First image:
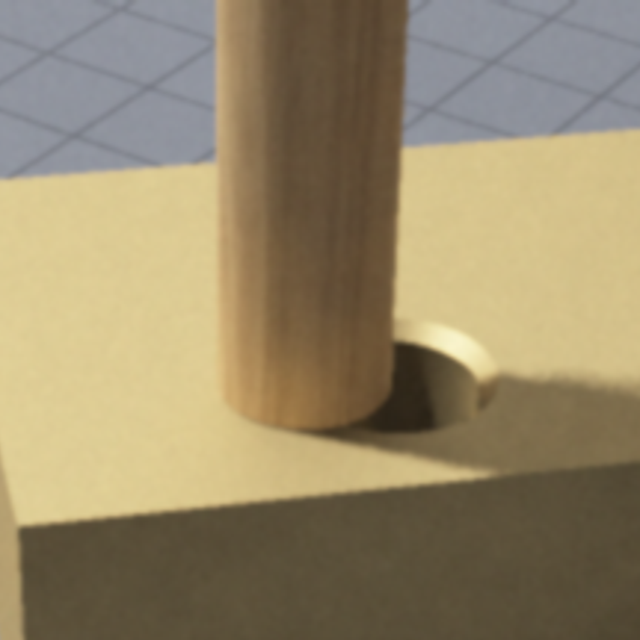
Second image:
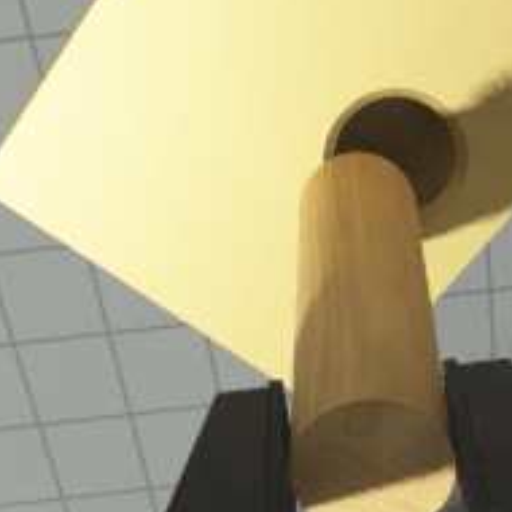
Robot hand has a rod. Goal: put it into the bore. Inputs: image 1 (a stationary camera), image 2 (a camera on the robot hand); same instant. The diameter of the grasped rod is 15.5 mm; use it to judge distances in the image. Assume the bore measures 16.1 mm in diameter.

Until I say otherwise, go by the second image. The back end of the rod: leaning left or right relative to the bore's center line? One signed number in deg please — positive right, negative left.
-1
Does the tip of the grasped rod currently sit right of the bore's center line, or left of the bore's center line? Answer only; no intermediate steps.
Left
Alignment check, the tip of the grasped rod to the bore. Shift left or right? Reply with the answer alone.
Right
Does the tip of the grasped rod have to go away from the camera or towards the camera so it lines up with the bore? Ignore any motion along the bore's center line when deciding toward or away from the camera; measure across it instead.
Towards
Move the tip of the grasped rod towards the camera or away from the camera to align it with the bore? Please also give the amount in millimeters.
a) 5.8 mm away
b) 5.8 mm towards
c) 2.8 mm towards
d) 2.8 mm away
b
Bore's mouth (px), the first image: (392, 374)
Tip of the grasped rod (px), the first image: (304, 380)
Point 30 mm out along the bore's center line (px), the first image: (411, 67)
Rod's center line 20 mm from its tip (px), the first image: (308, 179)
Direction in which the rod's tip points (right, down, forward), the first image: [-0.03, 0.77, 0.64]
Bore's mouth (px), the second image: (396, 161)
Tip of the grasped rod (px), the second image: (357, 209)
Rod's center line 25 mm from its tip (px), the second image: (362, 292)
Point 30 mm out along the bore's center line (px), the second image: (411, 258)
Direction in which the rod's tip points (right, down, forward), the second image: [-0.05, -0.59, 0.81]
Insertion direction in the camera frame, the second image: [-0.06, -0.59, 0.81]
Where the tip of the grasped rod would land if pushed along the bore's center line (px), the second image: (357, 208)
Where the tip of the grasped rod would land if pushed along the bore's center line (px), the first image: (303, 383)
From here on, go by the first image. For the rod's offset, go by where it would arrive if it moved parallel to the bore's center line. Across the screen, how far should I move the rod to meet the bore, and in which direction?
7.9 mm to the right
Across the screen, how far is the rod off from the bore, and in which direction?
7.9 mm to the left
